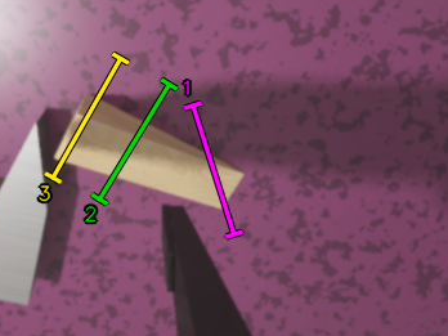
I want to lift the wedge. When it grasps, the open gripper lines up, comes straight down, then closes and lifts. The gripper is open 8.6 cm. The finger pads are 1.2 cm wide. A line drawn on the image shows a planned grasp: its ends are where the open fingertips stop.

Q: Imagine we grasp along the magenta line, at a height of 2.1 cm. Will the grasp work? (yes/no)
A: no
